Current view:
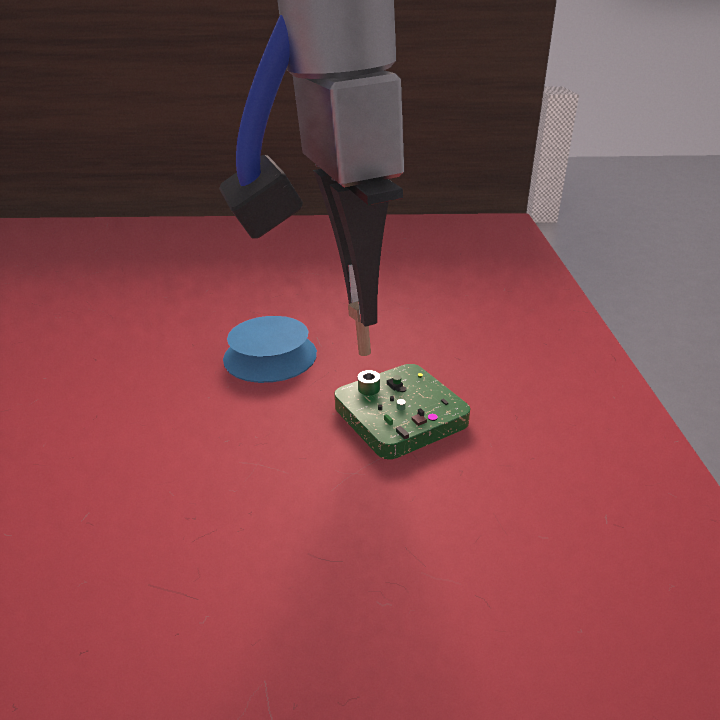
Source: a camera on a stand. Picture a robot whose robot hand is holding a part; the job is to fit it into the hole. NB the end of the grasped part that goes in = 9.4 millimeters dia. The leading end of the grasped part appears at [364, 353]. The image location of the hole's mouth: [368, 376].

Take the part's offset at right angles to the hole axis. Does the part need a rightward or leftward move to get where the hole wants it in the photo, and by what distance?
Rightward, 2.9 mm
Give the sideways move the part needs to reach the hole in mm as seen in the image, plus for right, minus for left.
+2.9 mm
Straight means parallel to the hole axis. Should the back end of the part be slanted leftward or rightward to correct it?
It should be slanted rightward.
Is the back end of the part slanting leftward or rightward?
It slants leftward.
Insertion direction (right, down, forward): [0.02, 0.85, 0.53]
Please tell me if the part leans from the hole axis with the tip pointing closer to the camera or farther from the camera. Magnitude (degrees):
2.3 degrees closer
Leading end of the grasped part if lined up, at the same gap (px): [368, 352]
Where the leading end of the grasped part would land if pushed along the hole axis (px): [365, 377]
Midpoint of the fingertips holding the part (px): [363, 316]
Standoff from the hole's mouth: 21.9 mm
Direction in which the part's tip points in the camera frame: [0.09, 0.86, 0.50]
